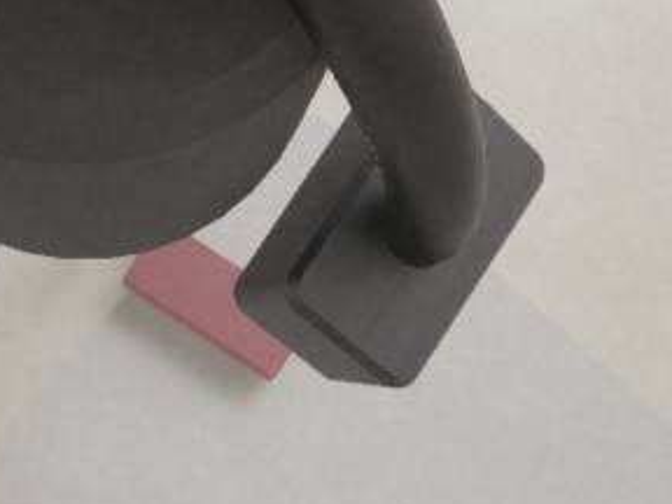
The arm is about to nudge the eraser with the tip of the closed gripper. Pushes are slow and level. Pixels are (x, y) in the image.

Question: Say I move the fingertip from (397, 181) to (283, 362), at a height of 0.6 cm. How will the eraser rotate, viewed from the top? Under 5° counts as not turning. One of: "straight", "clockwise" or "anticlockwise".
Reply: clockwise
